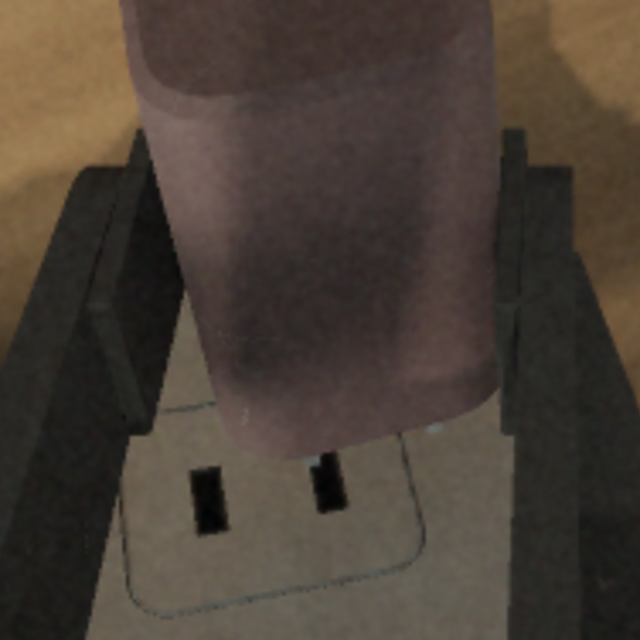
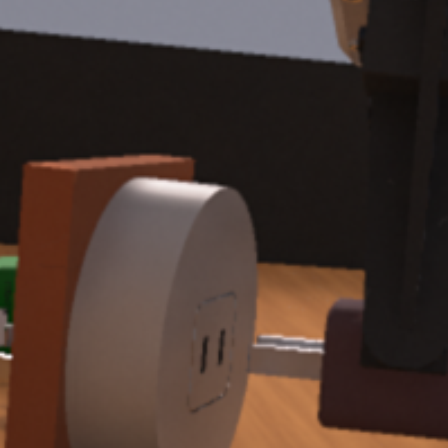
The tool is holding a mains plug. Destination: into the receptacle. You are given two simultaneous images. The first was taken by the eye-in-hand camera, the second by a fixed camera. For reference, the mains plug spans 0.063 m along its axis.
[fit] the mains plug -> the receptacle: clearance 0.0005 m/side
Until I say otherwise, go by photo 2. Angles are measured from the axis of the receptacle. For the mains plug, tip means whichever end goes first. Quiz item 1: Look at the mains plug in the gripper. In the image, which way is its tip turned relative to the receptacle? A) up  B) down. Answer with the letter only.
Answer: B
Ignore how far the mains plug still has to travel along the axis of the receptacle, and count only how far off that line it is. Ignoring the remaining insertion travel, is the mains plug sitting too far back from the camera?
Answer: No.
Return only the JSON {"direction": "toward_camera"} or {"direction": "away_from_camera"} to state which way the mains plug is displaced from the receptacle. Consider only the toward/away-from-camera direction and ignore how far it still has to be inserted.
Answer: {"direction": "toward_camera"}
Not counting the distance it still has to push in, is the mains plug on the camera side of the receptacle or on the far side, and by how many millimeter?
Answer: On the camera side, 10.1 mm.
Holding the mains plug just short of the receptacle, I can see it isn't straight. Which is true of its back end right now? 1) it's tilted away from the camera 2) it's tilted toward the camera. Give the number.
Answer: 1
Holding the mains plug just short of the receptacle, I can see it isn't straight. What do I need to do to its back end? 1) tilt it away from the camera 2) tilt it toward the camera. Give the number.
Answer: 2
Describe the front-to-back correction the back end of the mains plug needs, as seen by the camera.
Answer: Leaning toward the camera
